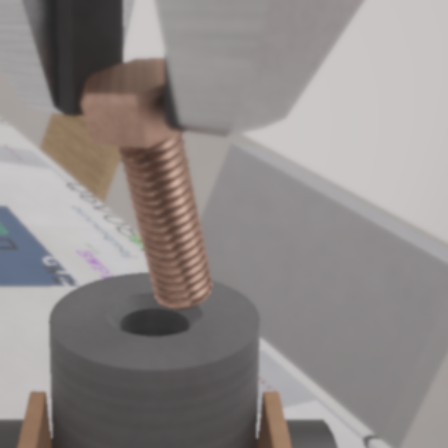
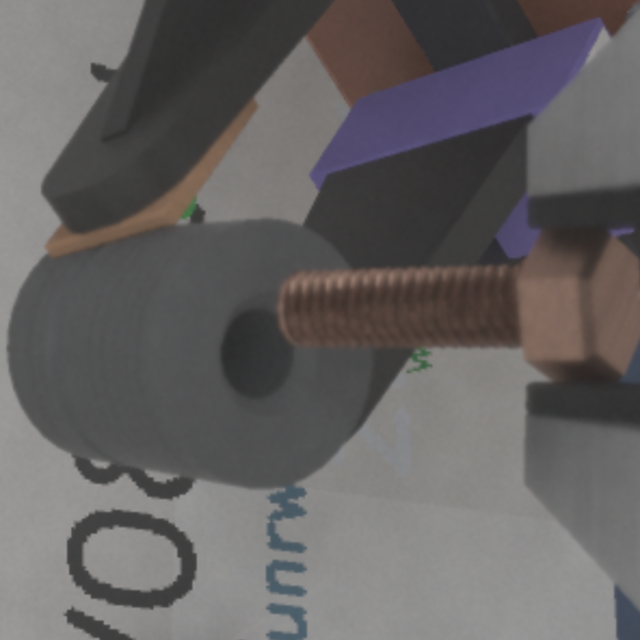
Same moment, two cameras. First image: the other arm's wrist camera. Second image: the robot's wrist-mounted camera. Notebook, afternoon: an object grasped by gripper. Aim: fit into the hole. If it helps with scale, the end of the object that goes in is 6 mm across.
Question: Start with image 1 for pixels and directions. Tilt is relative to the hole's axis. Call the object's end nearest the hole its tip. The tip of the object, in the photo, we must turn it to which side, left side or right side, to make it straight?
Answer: left
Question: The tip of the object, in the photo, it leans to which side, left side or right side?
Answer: right
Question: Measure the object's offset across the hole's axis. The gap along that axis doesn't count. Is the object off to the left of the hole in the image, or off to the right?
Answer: It's off to the right.
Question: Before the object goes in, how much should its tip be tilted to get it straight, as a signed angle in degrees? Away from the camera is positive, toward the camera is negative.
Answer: -15°
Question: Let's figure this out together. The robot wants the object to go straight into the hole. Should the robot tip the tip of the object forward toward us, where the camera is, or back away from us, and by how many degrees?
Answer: Forward toward us, 15 degrees.
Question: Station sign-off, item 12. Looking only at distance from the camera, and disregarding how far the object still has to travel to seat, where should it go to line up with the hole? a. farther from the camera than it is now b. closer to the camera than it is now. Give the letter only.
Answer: a
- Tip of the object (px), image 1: [183, 290]
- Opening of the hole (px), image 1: [154, 313]
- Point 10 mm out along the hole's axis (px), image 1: [154, 220]
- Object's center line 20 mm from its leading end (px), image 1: [143, 108]
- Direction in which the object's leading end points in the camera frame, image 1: [0.19, 0.90, 0.40]
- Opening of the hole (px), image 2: [268, 354]
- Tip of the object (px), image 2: [296, 309]
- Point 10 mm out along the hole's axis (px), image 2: [360, 359]
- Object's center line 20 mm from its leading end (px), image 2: [567, 305]
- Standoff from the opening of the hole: 3.4 mm
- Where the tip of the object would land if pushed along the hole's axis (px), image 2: [266, 308]
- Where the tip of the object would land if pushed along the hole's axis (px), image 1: [183, 323]
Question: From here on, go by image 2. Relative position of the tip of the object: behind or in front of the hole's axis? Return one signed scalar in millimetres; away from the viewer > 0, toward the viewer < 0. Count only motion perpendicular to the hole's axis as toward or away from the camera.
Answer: -0.4
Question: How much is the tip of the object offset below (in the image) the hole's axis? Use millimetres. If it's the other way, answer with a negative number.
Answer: -3.6
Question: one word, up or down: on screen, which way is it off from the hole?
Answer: up
